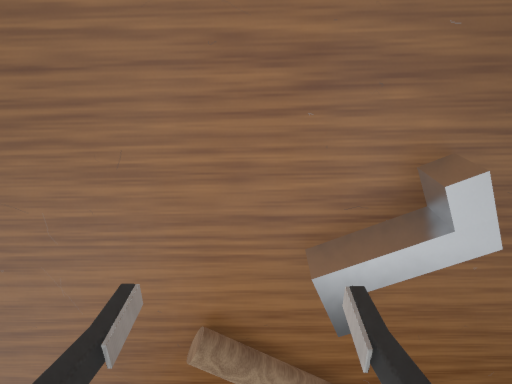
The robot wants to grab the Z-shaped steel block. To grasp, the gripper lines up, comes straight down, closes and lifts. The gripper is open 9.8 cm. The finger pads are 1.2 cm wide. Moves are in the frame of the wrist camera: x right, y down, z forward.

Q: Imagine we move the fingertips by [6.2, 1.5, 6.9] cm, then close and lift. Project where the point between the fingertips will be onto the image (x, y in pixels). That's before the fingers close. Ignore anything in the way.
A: [334, 283]

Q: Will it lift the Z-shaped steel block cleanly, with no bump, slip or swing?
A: No.
